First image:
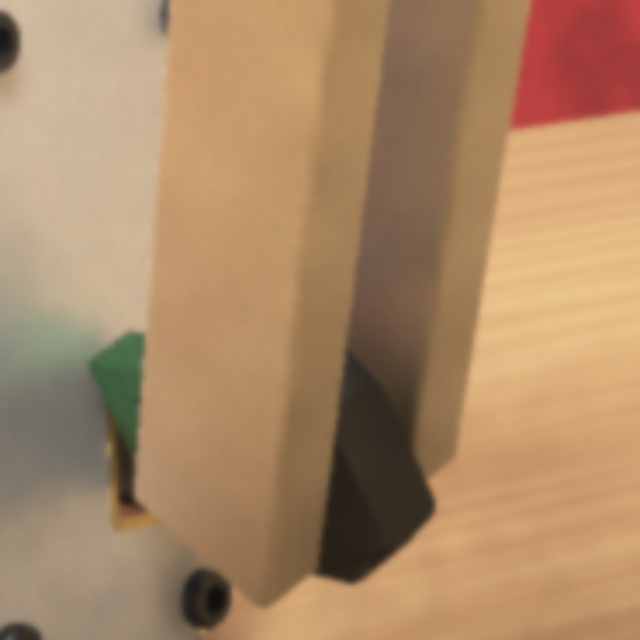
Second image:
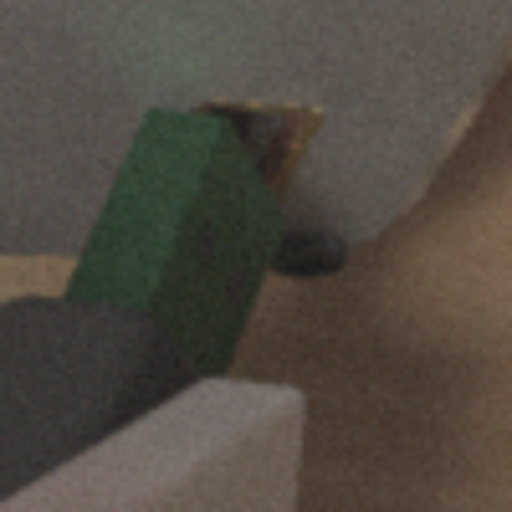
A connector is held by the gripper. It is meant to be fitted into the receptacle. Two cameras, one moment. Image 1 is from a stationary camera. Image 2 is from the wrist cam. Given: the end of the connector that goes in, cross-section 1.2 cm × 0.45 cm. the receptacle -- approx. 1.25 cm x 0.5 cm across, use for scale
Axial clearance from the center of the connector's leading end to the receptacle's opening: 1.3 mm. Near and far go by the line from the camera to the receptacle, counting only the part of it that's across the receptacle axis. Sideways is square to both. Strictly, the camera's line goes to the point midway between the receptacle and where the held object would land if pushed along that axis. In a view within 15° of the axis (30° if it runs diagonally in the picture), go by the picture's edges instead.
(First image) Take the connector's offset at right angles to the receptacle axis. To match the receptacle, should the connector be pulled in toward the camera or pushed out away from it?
Pushed out
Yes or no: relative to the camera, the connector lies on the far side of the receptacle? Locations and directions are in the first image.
No
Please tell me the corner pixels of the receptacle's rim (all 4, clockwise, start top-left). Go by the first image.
(112, 351), (157, 341), (163, 508), (118, 520)
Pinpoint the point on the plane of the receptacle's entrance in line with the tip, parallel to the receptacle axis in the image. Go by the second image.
(223, 141)
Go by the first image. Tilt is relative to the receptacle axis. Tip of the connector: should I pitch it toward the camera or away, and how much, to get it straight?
Toward, 15°
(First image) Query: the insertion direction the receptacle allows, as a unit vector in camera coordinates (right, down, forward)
[-0.85, -0.04, 0.52]
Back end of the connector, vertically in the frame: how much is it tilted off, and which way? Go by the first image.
4°, down
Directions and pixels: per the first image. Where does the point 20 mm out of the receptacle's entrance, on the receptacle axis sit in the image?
(354, 453)
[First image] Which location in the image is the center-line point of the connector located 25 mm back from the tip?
(345, 456)
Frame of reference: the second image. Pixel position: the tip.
(220, 164)
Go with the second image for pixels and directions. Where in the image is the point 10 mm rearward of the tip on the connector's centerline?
(148, 335)
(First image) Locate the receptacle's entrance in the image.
(137, 431)
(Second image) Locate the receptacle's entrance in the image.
(239, 153)
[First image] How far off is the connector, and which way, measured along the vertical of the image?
1.3 mm toward the top
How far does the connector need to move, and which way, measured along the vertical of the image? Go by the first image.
1.3 mm toward the bottom
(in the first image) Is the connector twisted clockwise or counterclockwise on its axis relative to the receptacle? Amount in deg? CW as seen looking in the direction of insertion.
Counterclockwise, 27°
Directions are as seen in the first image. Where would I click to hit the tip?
(141, 413)
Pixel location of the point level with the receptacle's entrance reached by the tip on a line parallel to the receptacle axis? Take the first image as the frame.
(127, 411)
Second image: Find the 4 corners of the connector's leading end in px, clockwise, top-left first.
(145, 105), (229, 114), (291, 218), (213, 209)
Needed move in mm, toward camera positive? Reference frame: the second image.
-1.7 mm
